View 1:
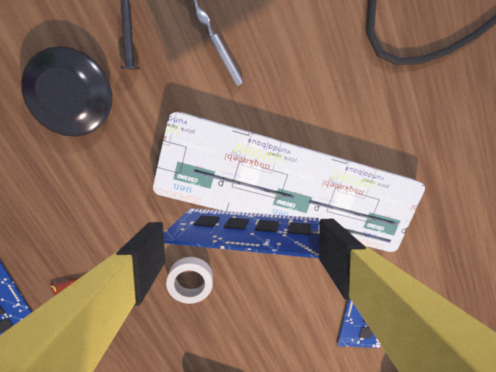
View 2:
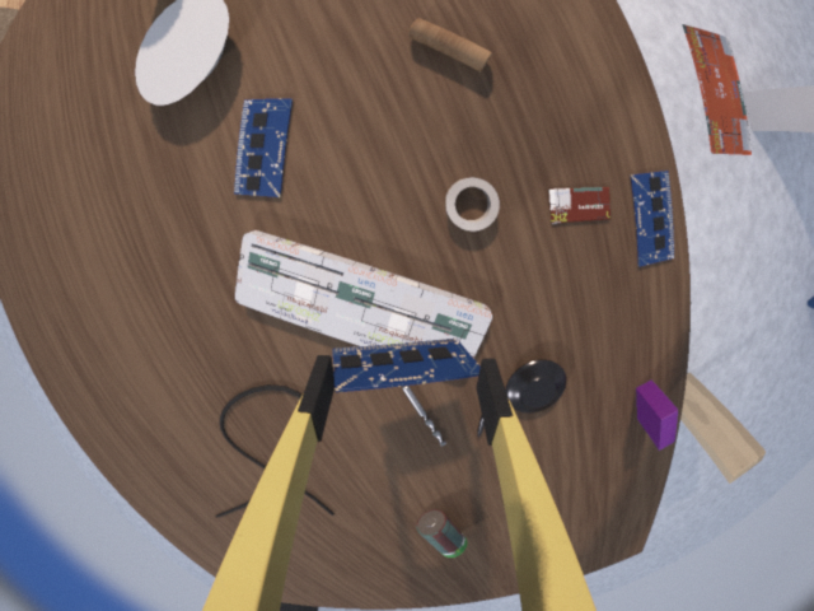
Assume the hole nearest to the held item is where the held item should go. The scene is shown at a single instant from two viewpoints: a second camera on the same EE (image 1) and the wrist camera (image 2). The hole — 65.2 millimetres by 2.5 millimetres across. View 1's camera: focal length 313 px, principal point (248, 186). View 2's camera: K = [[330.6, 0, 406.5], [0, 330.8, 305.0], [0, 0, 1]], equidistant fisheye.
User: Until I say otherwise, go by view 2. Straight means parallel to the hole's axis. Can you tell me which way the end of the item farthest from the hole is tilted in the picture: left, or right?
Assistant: Right
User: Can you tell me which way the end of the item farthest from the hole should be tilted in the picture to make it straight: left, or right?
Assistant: Left
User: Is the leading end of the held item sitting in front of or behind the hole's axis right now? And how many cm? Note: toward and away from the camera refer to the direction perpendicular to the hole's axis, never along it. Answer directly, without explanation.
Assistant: In front, 0.24 cm
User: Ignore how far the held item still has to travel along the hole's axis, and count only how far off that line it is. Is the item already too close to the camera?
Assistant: Yes
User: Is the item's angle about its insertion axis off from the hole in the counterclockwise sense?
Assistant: Yes.
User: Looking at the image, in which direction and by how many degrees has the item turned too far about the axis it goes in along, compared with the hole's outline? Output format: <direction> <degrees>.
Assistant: counterclockwise 17
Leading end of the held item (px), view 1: (251, 214)
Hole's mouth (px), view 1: (245, 184)
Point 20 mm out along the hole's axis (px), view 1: (247, 194)
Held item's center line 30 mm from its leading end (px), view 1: (236, 242)
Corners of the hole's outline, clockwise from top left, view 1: (194, 169), (293, 195), (292, 198), (193, 173)
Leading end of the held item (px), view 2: (396, 344)
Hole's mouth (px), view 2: (403, 314)
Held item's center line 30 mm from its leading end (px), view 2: (410, 376)
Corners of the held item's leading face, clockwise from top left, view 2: (334, 348), (454, 337), (454, 340), (334, 351)
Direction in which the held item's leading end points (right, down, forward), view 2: [-0.23, -0.35, 0.91]
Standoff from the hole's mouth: 4.43 cm
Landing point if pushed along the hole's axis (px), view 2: (402, 311)
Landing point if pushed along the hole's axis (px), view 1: (245, 188)
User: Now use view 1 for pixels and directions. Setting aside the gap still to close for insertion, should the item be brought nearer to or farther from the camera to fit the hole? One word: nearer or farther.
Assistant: nearer
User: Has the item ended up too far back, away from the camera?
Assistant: Yes
